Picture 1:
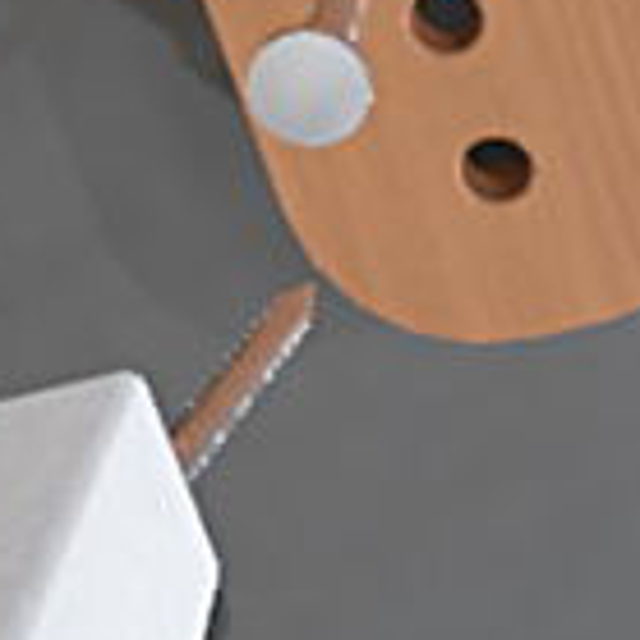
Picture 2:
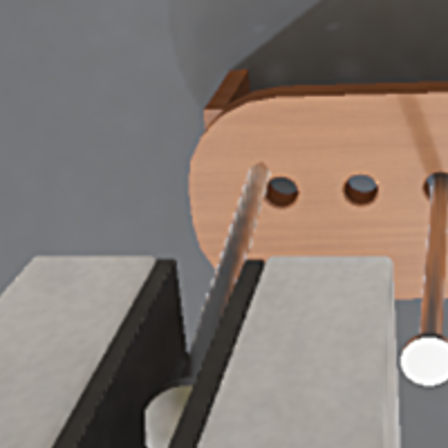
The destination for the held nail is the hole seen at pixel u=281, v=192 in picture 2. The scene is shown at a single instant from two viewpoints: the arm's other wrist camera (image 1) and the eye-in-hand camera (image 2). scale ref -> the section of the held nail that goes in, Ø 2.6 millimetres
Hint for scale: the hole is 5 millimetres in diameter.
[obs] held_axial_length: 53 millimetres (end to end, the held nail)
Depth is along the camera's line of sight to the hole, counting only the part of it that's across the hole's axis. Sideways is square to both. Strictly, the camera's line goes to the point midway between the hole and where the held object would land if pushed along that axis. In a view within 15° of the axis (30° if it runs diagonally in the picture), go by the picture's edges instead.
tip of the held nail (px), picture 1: (311, 286)
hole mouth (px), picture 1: (495, 171)
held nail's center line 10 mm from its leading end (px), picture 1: (252, 361)
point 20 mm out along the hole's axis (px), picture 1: (476, 332)
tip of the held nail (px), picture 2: (262, 162)
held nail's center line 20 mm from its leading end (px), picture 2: (242, 228)
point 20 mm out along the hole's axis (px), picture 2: (246, 280)
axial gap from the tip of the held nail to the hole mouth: 11.3 mm
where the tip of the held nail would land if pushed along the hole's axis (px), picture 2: (280, 122)
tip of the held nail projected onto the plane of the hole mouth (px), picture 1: (336, 199)
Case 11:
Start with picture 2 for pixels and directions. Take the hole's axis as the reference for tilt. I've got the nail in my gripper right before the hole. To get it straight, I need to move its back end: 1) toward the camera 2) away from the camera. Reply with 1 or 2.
2
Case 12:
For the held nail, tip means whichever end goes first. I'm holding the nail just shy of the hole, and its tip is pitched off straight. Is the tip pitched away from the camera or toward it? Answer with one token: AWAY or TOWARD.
AWAY
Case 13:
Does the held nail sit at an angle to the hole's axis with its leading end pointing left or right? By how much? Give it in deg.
3 deg left
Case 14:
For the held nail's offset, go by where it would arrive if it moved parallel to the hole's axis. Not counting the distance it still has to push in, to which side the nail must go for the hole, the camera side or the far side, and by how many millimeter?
To the far side, 10.5 mm.
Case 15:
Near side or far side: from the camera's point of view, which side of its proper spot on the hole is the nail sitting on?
Near side
